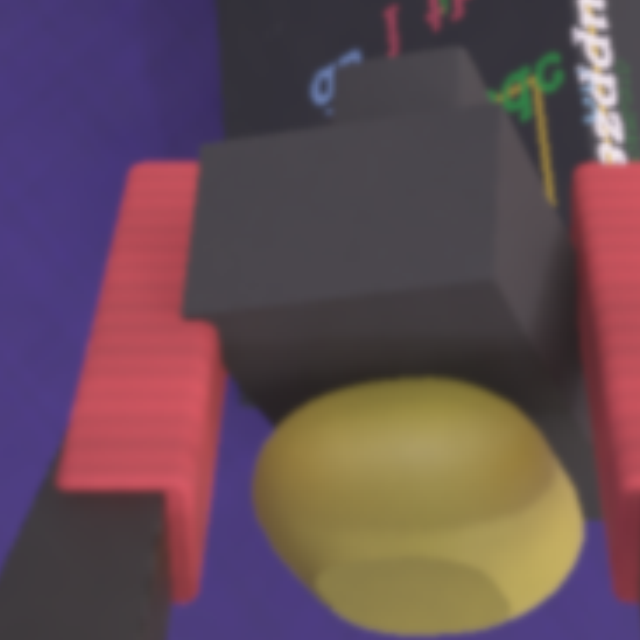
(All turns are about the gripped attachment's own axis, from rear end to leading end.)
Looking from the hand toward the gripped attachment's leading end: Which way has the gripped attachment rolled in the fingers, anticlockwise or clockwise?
Anticlockwise
